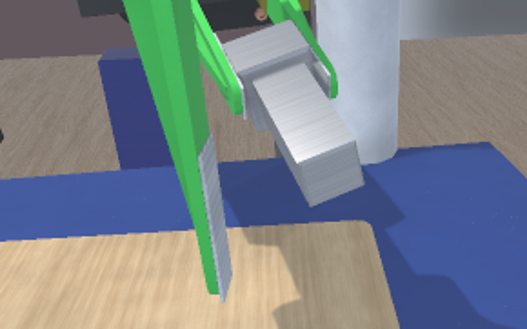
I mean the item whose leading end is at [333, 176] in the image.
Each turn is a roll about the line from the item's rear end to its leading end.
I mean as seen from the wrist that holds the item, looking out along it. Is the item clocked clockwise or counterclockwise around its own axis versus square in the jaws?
clockwise
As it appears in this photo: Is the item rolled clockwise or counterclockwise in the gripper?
counterclockwise
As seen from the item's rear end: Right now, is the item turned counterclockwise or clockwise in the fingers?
clockwise
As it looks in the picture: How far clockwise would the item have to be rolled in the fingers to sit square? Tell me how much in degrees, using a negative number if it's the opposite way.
13
